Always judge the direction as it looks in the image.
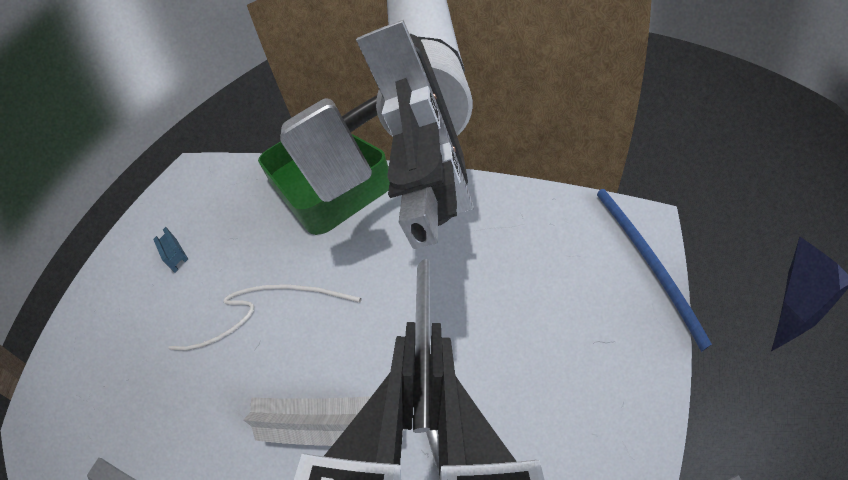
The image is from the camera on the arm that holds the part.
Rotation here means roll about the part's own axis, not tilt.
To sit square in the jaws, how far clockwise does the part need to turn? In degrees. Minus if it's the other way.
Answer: -16
